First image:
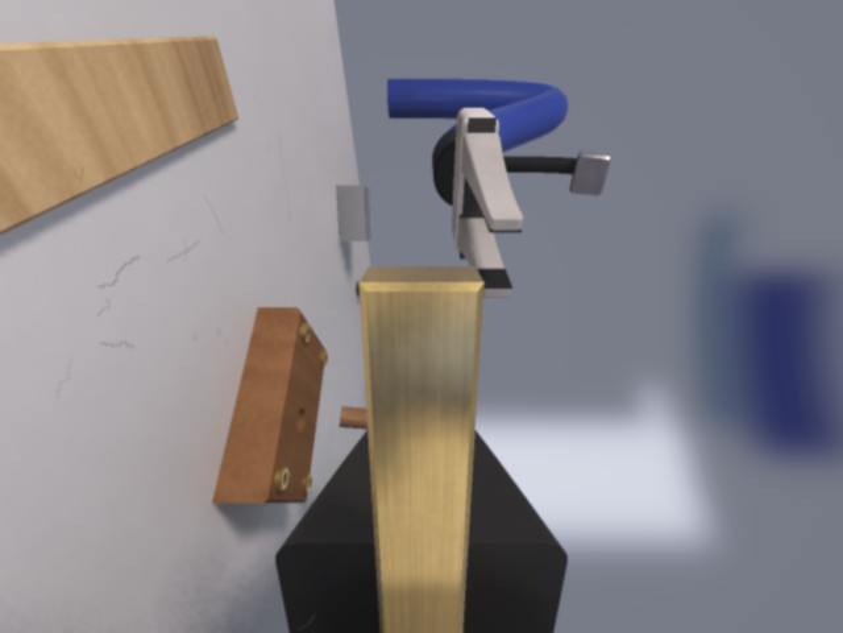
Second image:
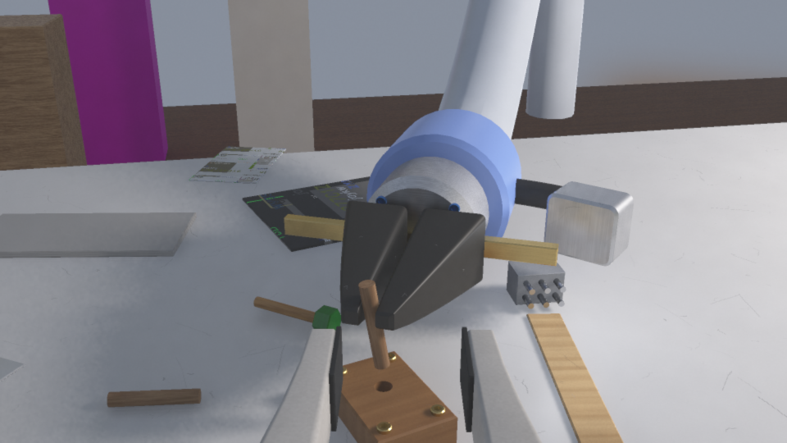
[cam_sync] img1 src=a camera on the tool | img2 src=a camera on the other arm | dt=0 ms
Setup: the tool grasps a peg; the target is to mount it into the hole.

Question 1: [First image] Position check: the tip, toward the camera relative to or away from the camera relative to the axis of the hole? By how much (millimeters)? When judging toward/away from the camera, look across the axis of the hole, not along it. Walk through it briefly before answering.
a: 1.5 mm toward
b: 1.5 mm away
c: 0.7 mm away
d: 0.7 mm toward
The first image: tip at (340, 416), hole at (301, 420)
The second image: tip at (382, 364), hole at (383, 386)
Let g be the gap along the axis, d the offset away from the first image's camera, and s the offset downward in the first image
s ≈ -1.3 mm
In the first image it looks 11.3 mm out along the axis: 0.95 g + 0.31 d = 11.3
In the second image it looks -0.4 mm across the axis (right is positive): -0.79 d - 0.61 s = -0.4
Solving: g = 11.4 mm, d = 1.5 mm
Answer: b

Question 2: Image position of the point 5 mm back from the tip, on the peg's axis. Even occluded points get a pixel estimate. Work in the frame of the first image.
(357, 418)

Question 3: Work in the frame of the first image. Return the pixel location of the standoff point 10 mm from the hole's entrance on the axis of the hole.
(335, 421)

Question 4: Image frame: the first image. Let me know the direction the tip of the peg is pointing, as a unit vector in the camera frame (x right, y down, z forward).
[-0.99, -0.11, -0.11]

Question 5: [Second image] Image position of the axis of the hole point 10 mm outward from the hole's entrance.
(383, 364)

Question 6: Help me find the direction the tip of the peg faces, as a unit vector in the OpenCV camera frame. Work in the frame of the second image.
[0.15, 0.90, 0.41]

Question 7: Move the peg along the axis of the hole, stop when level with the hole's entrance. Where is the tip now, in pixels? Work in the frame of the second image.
(382, 389)

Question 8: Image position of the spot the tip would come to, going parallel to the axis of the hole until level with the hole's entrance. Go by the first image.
(303, 416)

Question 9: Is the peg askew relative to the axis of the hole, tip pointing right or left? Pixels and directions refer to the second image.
right

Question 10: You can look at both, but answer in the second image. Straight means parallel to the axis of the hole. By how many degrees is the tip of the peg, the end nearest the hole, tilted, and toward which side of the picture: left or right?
9° to the right
